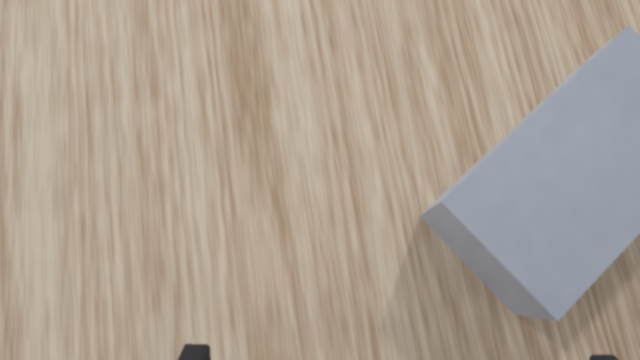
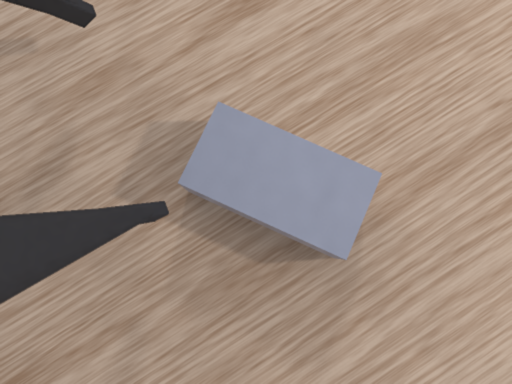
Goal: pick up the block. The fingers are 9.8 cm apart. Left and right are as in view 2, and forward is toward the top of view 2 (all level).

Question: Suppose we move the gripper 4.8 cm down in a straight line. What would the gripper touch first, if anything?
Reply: The table
